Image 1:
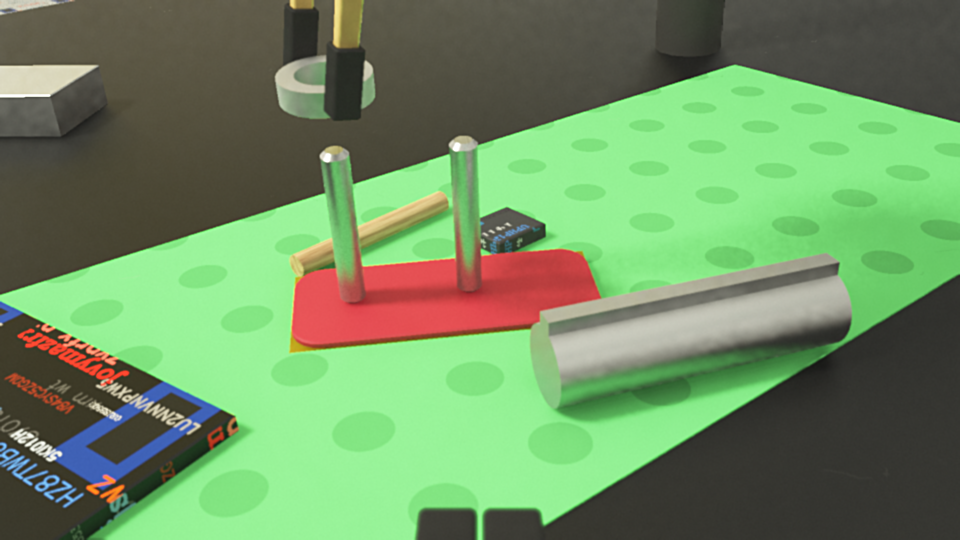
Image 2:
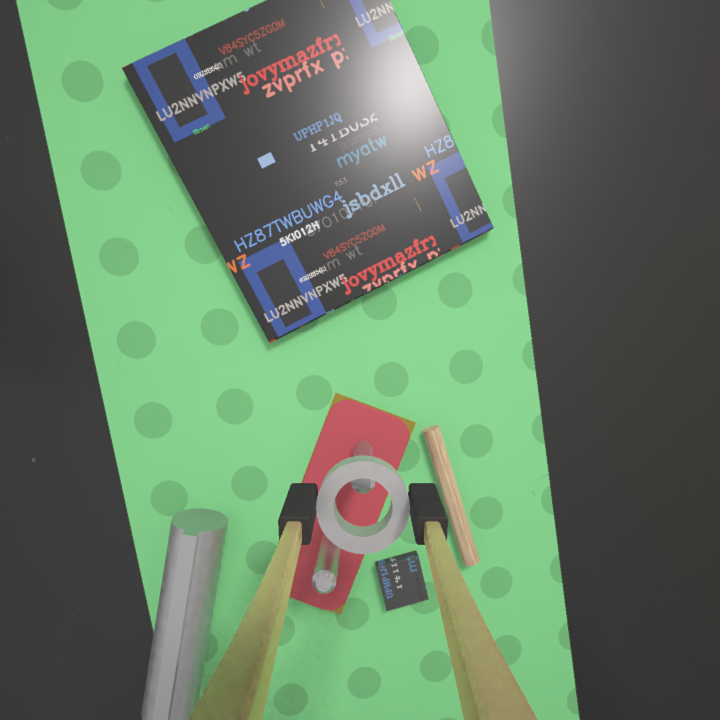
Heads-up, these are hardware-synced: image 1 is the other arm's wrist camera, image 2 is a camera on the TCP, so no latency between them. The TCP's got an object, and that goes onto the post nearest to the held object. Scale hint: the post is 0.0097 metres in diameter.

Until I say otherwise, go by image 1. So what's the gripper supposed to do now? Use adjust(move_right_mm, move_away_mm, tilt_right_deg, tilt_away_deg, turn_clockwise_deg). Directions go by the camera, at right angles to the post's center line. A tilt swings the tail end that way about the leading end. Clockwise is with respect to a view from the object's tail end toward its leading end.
adjust(-0.2, -0.1, 0, 0, 0)
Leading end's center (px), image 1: (327, 98)
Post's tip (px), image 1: (333, 150)
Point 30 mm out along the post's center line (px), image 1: (322, 65)
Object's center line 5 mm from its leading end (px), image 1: (325, 83)
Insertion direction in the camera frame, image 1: [0.03, 0.82, 0.57]
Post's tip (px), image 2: (363, 482)
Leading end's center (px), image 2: (363, 499)
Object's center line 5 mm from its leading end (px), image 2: (363, 504)
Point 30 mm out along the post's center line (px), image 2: (363, 510)
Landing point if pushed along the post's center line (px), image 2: (363, 483)
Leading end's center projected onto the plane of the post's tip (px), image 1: (334, 150)
